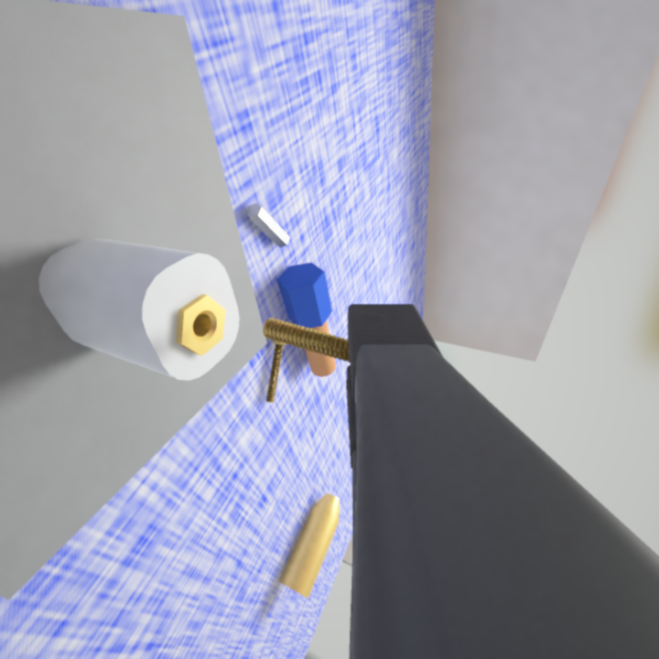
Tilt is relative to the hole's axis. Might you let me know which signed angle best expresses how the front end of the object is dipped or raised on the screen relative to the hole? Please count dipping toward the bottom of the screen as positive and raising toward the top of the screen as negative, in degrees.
-2.0°
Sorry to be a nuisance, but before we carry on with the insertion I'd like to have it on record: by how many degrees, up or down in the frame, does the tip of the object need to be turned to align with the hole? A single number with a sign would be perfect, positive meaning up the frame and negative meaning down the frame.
-2.0°
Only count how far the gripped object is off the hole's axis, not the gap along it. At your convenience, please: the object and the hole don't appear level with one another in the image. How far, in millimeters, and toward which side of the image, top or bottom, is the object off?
Toward the top, 3.8 mm
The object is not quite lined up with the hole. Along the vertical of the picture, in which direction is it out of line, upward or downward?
Upward
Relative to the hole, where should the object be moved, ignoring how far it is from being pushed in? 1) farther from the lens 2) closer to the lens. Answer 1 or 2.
2
